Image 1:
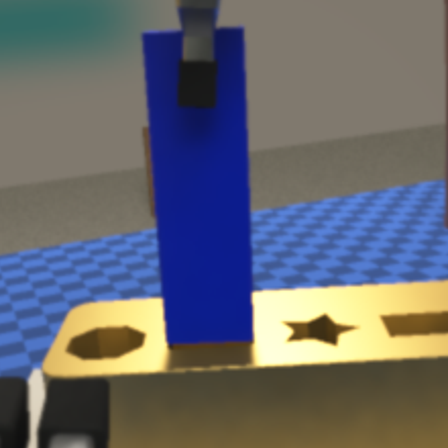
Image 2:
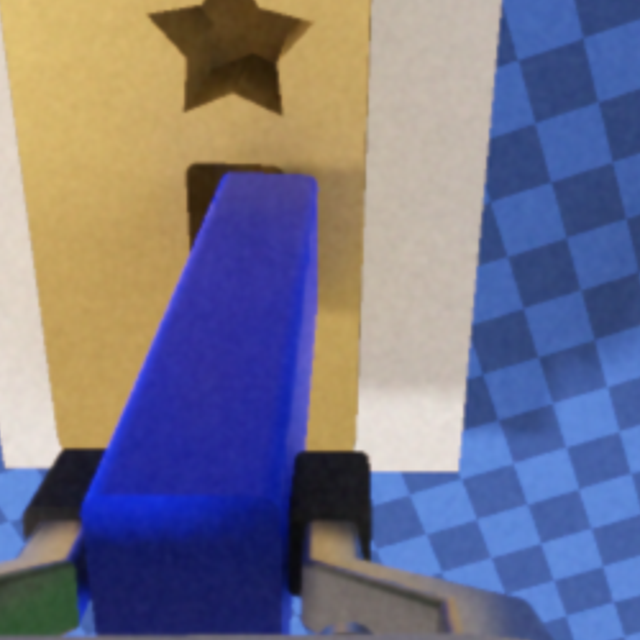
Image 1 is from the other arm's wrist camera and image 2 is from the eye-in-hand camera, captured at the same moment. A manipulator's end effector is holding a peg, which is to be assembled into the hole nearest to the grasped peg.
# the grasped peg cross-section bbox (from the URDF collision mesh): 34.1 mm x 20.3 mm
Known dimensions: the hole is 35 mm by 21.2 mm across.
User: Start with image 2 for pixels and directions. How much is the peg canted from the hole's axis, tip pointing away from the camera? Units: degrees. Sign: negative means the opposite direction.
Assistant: +1
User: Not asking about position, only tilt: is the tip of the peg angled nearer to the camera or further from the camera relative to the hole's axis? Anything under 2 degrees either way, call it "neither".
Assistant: neither
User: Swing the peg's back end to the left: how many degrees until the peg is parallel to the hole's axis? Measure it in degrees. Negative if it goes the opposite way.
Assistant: 0
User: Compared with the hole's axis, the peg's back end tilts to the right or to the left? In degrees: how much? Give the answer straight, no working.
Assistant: 0 degrees
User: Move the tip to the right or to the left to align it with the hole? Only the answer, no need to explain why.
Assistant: left
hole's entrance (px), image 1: [211, 336]
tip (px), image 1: [210, 331]
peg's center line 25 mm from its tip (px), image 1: [206, 270]
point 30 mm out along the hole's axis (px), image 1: [205, 264]
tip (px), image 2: [270, 249]
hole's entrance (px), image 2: [237, 239]
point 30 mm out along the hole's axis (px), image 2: [219, 297]
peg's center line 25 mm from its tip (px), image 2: [260, 296]
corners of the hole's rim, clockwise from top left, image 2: [184, 161], [284, 165], [285, 310], [192, 308]
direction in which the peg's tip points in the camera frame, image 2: [-0.06, -0.42, 0.90]
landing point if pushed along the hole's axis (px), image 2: [272, 239]
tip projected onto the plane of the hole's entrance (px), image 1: [211, 344]
